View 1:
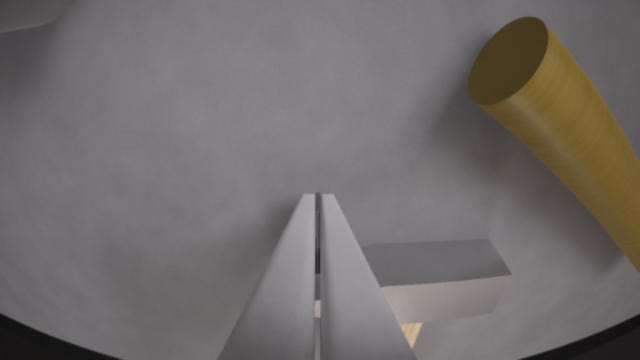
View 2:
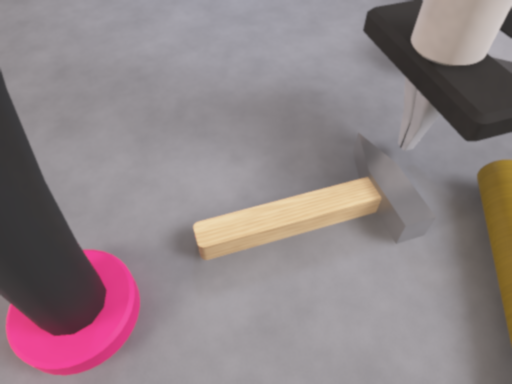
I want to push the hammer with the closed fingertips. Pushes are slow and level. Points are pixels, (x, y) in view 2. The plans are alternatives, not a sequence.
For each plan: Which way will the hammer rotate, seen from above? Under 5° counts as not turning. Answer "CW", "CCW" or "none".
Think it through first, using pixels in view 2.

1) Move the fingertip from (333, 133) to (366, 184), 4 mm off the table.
Center of mass: (380, 193)
The line of the push goes through the center of mass.
The fingertip meets that side 73° from head-on, so it slides along it, and the force ends up left of the center of mass.
That turns it clockwise.
Answer: CW

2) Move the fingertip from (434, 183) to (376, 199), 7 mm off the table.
Center of mass: (380, 193)
The line of the push goes through the center of mass.
That leaves almost no lever to turn it.
Answer: none

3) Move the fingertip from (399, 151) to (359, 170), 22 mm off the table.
Center of mass: (380, 193)
Looking along the push, its line passes 26 mm right of the center of mass.
Pushing on the right turns it counterclockwise.
Answer: CCW

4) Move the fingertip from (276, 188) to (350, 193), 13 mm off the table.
Center of mass: (380, 193)
Looking along the push, its line passes 2 mm right of the center of mass.
The fingertip meets that side 67° from head-on, so it slides along it, and the force ends up right of the center of mass.
That turns it counterclockwise.
Answer: CCW

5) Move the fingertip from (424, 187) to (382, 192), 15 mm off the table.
Center of mass: (380, 193)
Looking along the push, its line passes 1 mm right of the center of mass.
That leaves almost no lever to turn it.
Answer: none

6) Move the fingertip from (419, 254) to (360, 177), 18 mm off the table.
Center of mass: (380, 193)
Looking along the push, its line passes 9 mm left of the center of mass.
Pushing on the left turns it clockwise.
Answer: CW

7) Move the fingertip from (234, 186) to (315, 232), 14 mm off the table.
Center of mass: (380, 193)
Looking along the push, its line passes 69 mm right of the center of mass.
Pushing on the right turns it counterclockwise.
Answer: CCW

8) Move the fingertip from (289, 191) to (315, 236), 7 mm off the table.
Center of mass: (380, 193)
Looking along the push, its line passes 72 mm right of the center of mass.
Pushing on the right turns it counterclockwise.
Answer: CCW
